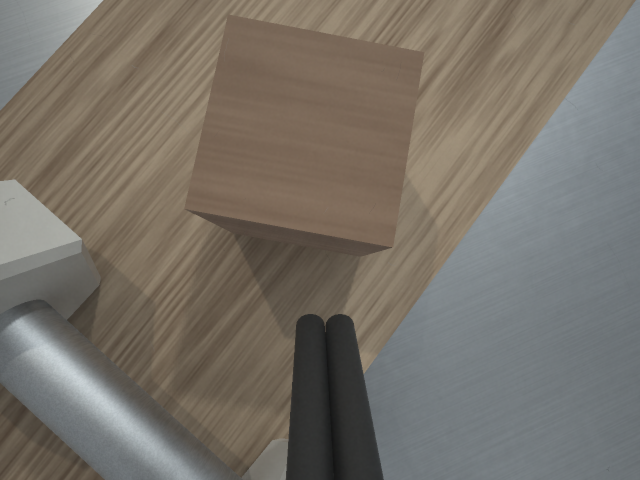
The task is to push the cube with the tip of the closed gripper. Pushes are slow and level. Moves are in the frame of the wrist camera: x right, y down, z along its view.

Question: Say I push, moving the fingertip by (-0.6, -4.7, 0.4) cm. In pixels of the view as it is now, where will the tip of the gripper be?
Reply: (303, 175)

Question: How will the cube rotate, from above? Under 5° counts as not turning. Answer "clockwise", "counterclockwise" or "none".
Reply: none

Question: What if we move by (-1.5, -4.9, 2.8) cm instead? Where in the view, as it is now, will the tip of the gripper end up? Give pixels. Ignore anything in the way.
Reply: (284, 182)

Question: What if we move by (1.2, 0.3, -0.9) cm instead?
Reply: (370, 359)

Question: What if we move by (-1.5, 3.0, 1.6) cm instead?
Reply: (279, 412)

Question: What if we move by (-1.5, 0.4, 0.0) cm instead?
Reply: (273, 349)
